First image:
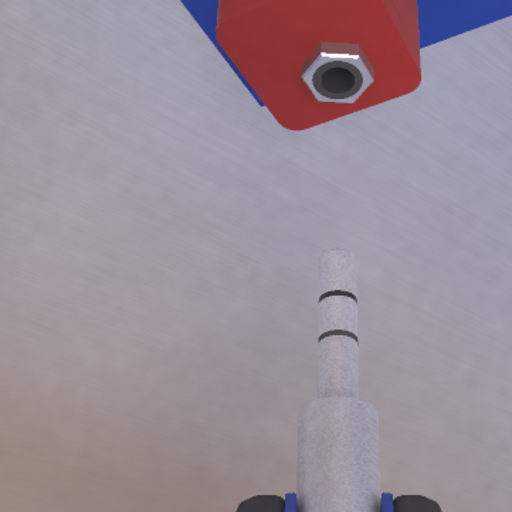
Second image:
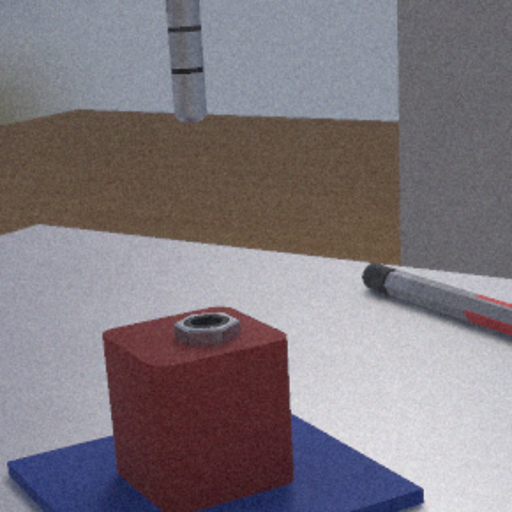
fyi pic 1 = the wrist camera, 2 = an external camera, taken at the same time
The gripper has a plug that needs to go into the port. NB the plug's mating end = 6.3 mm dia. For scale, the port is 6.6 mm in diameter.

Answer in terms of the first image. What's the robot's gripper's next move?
It's lined up and straight, so slide it straight in.
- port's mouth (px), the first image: (337, 80)
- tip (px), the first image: (337, 256)
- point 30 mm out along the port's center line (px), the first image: (337, 206)
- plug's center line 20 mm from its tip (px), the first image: (338, 358)
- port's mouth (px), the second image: (206, 321)
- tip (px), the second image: (191, 120)
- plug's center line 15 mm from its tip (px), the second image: (185, 39)
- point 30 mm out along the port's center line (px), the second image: (195, 175)
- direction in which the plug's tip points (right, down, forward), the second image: [0.06, 0.92, 0.38]
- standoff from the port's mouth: 4.1 cm
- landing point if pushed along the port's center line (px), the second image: (206, 321)
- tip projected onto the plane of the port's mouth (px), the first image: (337, 80)
